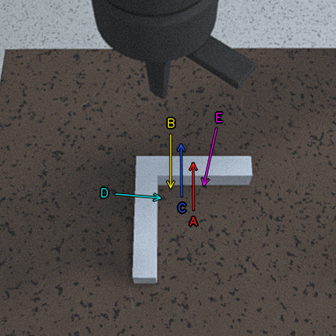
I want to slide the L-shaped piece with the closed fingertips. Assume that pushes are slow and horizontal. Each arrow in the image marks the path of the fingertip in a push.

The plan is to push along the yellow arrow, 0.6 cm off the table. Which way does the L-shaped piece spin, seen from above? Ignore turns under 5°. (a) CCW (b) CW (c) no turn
c
